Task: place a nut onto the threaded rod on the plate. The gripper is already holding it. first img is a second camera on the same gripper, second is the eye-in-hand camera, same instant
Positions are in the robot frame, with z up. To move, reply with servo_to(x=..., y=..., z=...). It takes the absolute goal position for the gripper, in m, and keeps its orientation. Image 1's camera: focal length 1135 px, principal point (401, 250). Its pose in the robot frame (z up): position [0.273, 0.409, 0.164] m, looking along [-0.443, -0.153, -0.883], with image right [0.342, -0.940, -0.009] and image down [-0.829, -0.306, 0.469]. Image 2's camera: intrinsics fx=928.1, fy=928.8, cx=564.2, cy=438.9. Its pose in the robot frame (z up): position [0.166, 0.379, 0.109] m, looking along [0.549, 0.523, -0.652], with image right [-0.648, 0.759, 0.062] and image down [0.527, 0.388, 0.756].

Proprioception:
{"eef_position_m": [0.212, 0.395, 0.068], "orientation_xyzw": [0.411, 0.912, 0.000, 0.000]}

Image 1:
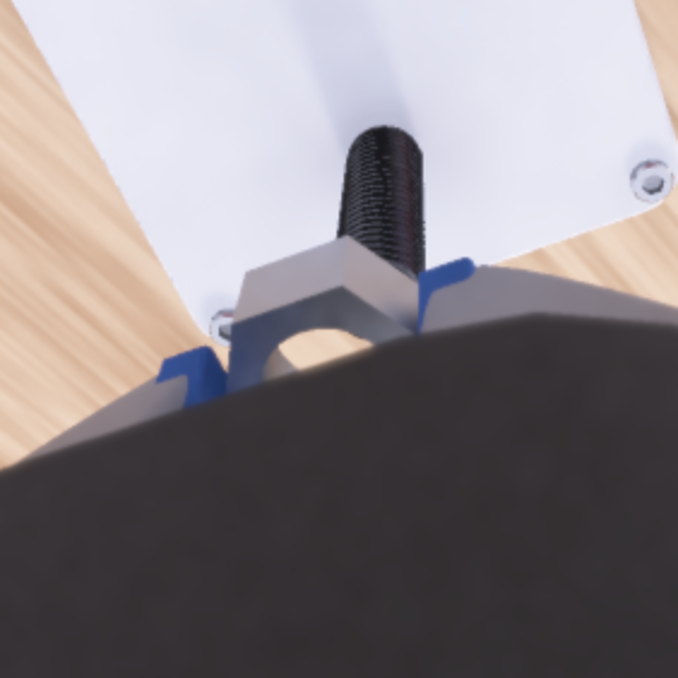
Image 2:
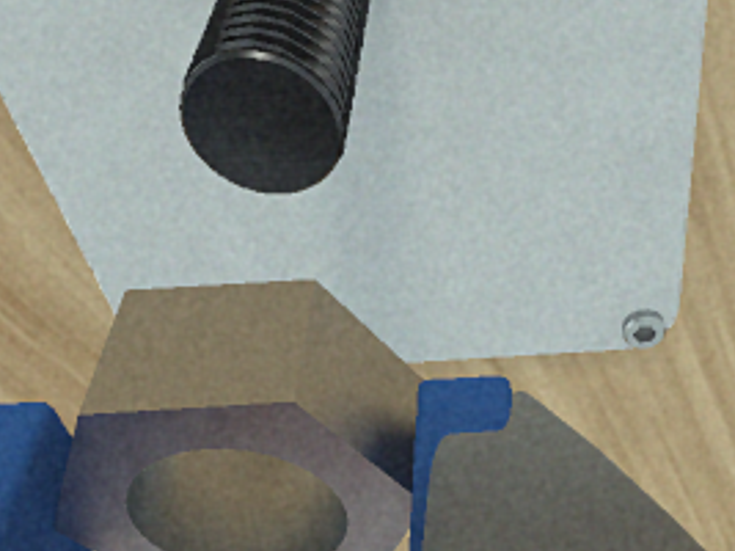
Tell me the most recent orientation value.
[0.411, 0.912, 0.000, 0.000]
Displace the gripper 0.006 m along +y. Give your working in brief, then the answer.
Now at [0.212, 0.395, 0.068]
Move by [0.000, 0.006, 0.000]
x: 0.212 + 0.000 = 0.212
y: 0.395 + 0.006 = 0.401
z: 0.068 + 0.000 = 0.068
Answer: servo_to(x=0.212, y=0.401, z=0.068)
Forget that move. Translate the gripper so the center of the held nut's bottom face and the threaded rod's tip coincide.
servo_to(x=0.206, y=0.389, z=0.050)
